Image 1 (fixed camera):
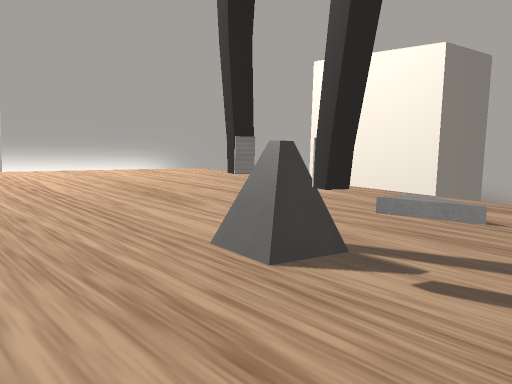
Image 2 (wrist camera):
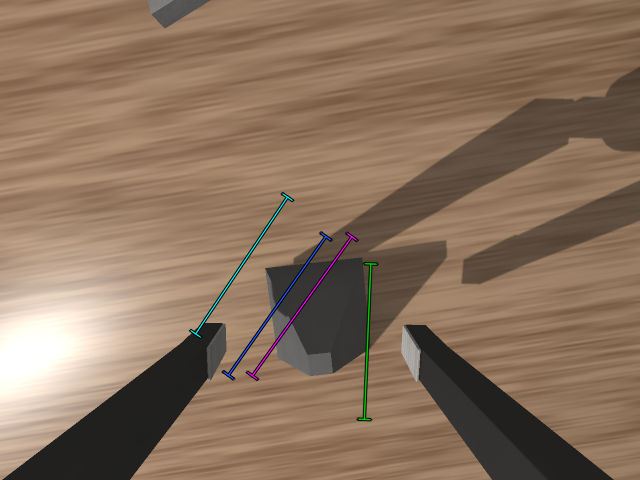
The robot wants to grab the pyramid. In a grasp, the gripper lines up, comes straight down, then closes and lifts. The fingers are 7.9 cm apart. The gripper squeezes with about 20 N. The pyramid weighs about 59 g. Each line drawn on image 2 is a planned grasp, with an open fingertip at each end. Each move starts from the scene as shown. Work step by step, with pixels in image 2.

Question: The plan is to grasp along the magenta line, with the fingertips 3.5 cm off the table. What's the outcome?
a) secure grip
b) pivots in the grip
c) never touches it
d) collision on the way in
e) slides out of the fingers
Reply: Open fingertips: [252, 375] and [351, 236]
Way in: clear.
The fingers overlap it by 1.8 cm from their tips.
They meet a corner or a slope.
That's too steep for friction to hold.
Answer: e

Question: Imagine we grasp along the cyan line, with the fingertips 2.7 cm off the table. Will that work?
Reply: Open fingertips: [195, 333] and [287, 197]
Way in: clear.
Between the pads: nothing. They close 1.8 cm to the side of it.
Answer: No.
